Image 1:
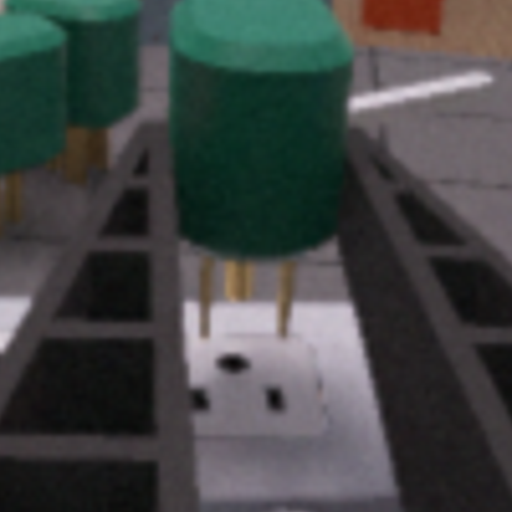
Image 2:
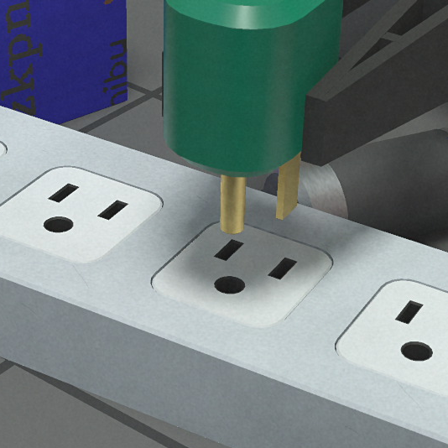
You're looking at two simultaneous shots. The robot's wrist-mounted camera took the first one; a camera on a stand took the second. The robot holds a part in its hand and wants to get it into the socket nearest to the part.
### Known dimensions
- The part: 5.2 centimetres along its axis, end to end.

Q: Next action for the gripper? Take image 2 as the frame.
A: It's lined up and straight, so push it straight in.
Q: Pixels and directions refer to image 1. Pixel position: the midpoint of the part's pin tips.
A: (240, 314)
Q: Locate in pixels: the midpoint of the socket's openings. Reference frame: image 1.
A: (235, 382)
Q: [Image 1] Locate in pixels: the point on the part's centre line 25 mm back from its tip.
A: (250, 176)
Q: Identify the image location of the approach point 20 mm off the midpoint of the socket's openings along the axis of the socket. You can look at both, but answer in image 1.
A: (242, 280)
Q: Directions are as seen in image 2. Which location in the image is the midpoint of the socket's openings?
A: (243, 271)
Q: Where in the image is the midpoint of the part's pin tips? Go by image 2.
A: (246, 215)
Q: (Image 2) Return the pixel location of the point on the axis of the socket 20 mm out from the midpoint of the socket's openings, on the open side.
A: (247, 187)
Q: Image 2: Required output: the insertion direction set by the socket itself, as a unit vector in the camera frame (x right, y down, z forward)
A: [-0.08, 0.81, 0.58]
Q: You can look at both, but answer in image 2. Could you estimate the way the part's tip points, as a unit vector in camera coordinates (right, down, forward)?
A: [-0.08, 0.81, 0.59]
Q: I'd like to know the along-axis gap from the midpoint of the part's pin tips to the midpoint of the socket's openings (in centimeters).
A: 1.35 cm
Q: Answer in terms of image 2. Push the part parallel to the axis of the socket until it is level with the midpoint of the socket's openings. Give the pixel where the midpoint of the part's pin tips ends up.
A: (243, 270)
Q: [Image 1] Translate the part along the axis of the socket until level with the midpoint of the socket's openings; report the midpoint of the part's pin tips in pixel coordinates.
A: (235, 382)
